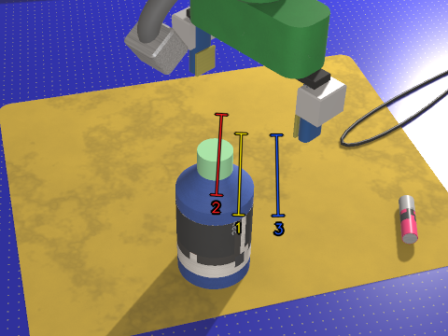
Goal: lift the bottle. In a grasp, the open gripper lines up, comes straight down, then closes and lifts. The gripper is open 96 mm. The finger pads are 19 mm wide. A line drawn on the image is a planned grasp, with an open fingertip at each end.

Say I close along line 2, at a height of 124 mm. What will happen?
It's held firmly, and lifts cleanly.
